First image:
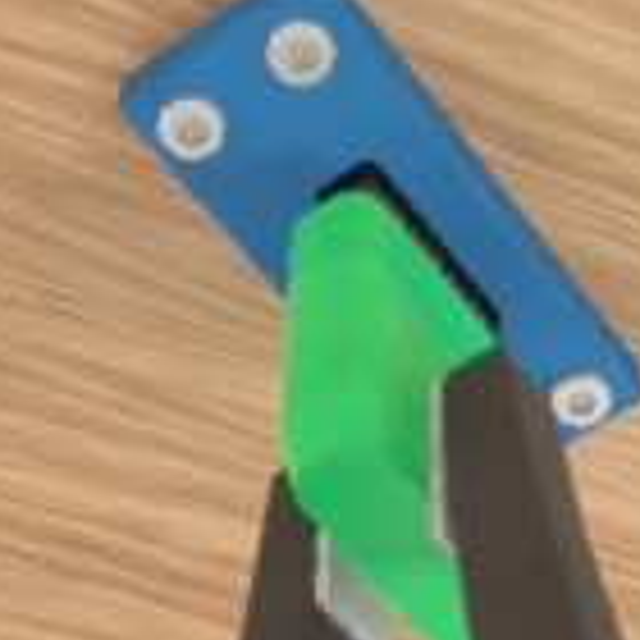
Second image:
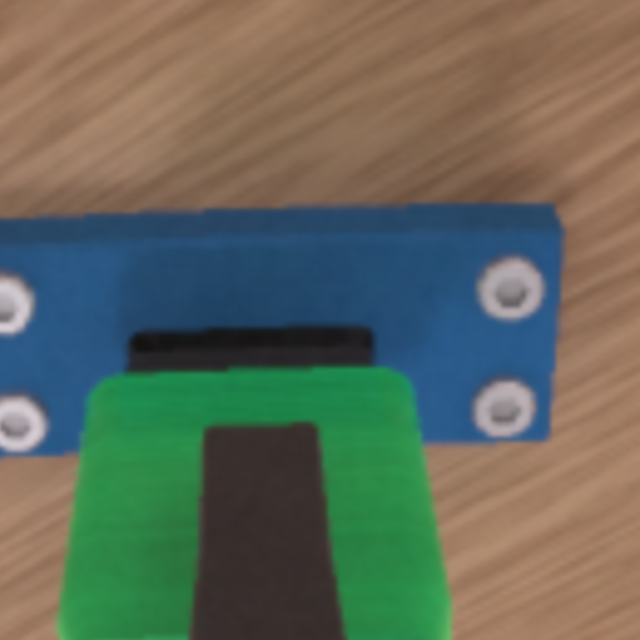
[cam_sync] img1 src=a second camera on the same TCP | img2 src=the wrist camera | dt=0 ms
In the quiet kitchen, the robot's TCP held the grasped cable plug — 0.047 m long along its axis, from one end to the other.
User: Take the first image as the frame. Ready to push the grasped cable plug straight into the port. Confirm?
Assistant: Yes. It's lined up and straight, so slide it straight in.
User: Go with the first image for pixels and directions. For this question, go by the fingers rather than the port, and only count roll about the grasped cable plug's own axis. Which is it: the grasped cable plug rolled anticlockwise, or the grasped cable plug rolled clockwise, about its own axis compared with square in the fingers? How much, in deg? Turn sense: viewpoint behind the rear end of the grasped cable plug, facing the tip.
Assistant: 0°
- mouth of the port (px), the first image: [410, 261]
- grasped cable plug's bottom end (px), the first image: [411, 281]
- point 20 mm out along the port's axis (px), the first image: [413, 365]
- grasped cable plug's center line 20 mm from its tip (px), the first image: [414, 388]
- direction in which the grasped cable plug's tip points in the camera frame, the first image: [-0.01, -0.60, 0.80]
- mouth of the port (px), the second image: [251, 362]
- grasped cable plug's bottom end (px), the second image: [250, 380]
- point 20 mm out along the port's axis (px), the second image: [253, 466]
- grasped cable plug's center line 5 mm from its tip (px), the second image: [250, 405]
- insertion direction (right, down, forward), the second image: [-0.02, -0.62, 0.78]
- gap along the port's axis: 3.9 mm
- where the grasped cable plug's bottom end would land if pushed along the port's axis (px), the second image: [249, 362]
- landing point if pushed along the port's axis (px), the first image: [411, 262]
